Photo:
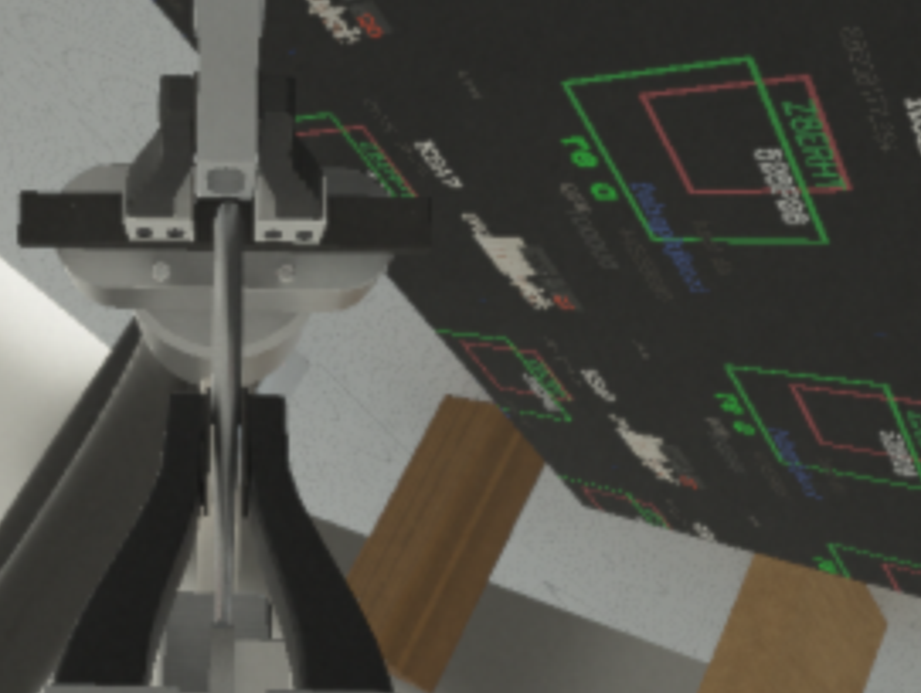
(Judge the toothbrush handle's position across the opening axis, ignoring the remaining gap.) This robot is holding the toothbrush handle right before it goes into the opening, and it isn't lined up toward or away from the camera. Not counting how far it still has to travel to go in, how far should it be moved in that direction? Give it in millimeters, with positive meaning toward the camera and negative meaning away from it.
+6.3 mm

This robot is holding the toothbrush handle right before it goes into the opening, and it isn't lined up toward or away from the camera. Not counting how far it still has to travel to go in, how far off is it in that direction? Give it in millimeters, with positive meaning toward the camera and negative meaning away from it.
-6.3 mm
